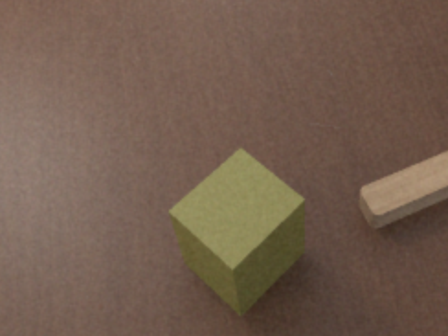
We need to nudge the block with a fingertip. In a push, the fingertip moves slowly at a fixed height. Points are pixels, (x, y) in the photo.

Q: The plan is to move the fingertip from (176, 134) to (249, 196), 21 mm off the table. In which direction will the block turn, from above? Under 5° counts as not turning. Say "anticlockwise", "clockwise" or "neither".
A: clockwise
